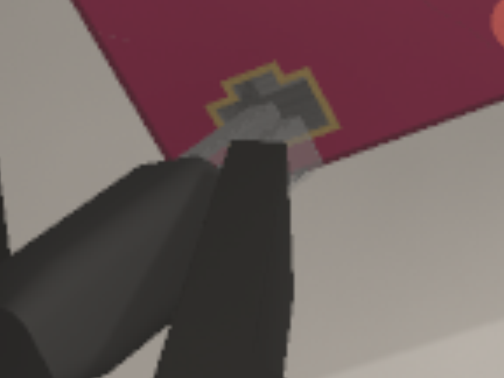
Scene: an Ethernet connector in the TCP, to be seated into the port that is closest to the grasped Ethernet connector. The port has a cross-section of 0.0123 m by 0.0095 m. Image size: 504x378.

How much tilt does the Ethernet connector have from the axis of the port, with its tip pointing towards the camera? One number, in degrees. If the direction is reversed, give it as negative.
+14.5
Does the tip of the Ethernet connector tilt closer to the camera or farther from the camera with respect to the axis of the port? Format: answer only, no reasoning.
Closer
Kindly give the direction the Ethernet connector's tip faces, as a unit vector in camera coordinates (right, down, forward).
[0.59, -0.41, 0.70]
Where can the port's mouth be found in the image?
[272, 116]
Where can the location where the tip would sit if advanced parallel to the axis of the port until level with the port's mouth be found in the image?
[288, 118]
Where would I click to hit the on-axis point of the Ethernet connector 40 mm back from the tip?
[28, 335]
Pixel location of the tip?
[281, 144]
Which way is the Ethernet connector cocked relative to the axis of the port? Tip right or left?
Right
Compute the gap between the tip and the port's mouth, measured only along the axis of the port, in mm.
6 mm
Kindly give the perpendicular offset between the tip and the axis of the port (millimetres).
2 mm
